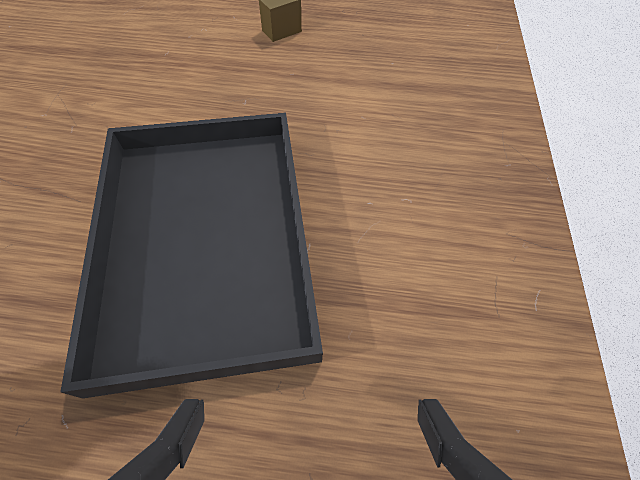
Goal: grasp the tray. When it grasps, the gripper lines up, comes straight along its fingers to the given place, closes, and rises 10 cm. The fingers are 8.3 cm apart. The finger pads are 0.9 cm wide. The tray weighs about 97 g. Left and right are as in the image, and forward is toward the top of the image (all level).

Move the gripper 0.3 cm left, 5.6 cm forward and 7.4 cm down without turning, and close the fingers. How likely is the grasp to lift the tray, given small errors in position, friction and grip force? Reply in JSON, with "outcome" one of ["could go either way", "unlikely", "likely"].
{"outcome": "unlikely"}

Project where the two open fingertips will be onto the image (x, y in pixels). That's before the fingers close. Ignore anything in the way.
[241, 327] and [372, 327]

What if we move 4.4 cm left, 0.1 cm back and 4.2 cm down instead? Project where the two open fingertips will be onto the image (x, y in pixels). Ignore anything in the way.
[133, 422] and [306, 422]

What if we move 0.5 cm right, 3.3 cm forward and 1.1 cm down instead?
[231, 334] and [413, 335]

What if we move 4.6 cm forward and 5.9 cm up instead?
[180, 227] and [444, 230]
